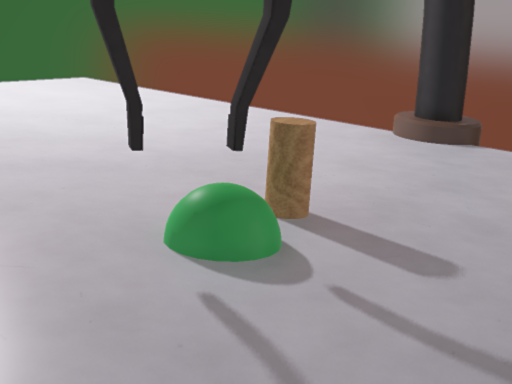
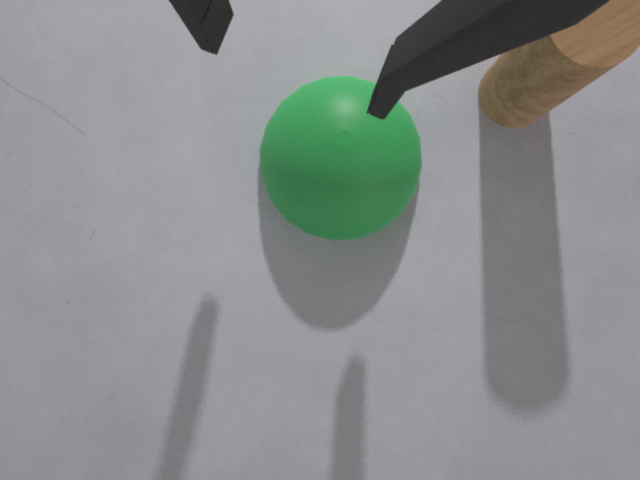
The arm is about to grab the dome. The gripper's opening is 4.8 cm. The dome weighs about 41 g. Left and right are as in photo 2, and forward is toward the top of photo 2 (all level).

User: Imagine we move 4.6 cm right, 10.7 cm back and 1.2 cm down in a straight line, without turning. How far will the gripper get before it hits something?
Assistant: All the way
